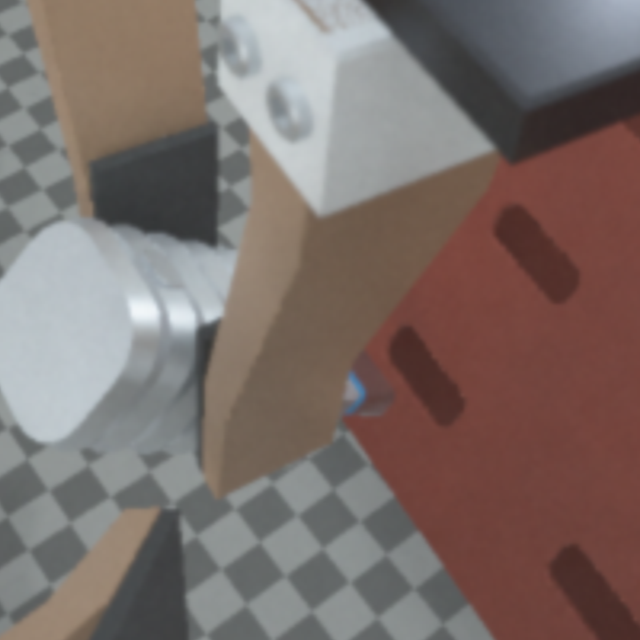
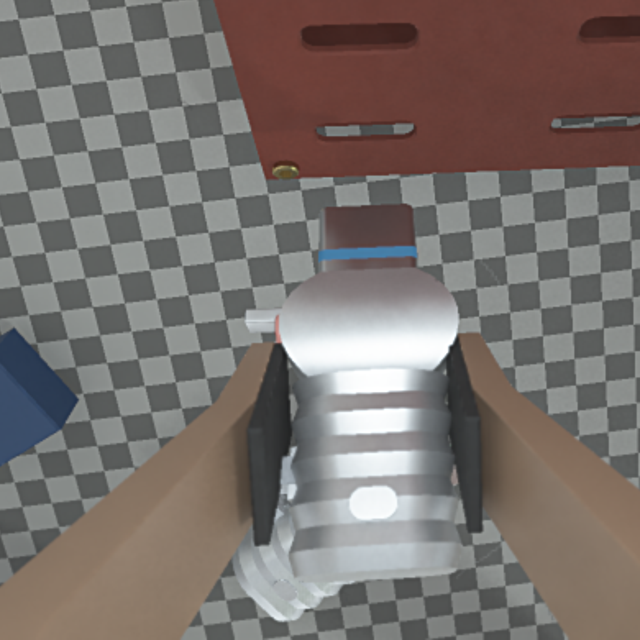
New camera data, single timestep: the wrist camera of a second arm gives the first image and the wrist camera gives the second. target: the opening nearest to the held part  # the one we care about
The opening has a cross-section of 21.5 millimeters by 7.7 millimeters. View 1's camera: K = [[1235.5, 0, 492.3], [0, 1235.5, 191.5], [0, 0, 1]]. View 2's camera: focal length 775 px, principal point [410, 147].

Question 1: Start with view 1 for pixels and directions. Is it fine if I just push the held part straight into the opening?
Yes. It's lined up and straight, so push it straight in.
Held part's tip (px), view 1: [360, 367]
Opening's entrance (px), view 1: [422, 375]
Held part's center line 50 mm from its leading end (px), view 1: [144, 341]
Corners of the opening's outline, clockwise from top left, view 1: [403, 320], [468, 404], [441, 433], [378, 348]
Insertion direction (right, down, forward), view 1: [0.50, 0.20, 0.84]
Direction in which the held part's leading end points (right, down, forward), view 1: [0.50, 0.19, 0.84]
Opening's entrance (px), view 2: [365, 133]
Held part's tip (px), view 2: [366, 211]
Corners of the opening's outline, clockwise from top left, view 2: [314, 125], [414, 121], [413, 141], [317, 144]
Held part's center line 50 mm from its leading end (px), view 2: [374, 471]
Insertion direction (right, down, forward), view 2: [-0.05, -0.85, 0.53]
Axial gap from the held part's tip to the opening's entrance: 19.2 mm
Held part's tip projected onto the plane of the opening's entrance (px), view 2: [364, 133]
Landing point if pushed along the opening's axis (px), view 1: [421, 375]
